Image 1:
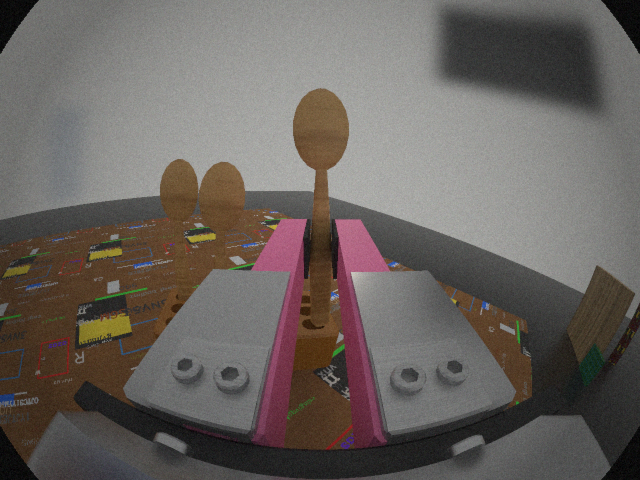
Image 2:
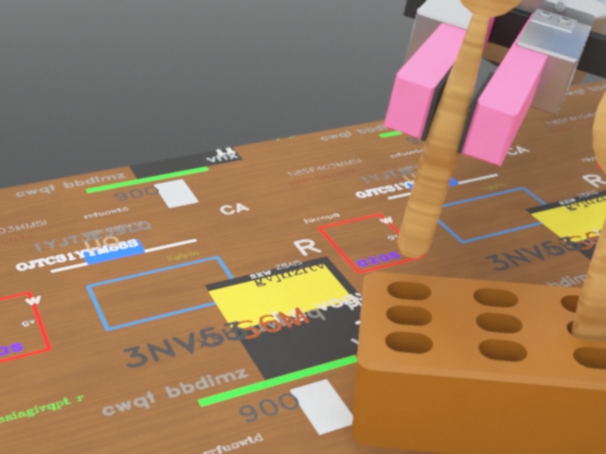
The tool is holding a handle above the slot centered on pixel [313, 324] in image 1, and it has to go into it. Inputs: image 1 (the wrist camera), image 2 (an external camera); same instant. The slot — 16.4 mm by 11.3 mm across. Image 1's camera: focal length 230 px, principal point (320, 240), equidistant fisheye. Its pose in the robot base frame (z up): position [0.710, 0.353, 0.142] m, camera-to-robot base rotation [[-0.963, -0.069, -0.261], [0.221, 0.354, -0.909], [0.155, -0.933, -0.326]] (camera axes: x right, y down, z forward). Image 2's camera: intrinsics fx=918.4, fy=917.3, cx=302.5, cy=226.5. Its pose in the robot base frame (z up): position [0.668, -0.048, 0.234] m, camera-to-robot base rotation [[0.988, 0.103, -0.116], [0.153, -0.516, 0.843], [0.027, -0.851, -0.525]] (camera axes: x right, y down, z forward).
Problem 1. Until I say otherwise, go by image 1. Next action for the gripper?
Tilt the handle's top 8° right and 2° farther from the camera, pivoting on its lower end. Twist it 3° counterclockwise, as seen from its top. Move the handle 4.5 mm left and 9.9 mm farther from the camera. Then push it straight in.
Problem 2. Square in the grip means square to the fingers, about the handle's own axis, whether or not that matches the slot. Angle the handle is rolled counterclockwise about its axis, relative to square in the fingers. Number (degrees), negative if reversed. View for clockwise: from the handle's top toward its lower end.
13
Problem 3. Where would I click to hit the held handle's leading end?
(320, 324)
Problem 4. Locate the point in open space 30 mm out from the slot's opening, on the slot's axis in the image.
(320, 288)
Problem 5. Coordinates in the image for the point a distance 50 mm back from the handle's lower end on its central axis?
(320, 253)
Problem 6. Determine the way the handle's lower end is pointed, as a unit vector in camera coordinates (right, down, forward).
[-0.01, 0.94, 0.35]
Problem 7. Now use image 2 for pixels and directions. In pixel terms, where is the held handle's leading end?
(410, 253)
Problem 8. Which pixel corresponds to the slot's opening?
(409, 290)
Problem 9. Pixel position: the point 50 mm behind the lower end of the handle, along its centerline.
(445, 137)
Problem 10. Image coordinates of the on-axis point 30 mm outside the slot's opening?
(416, 221)
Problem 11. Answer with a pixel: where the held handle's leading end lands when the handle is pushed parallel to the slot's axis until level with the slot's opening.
(408, 274)
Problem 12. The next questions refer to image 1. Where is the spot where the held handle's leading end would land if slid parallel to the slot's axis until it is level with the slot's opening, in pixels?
(318, 334)
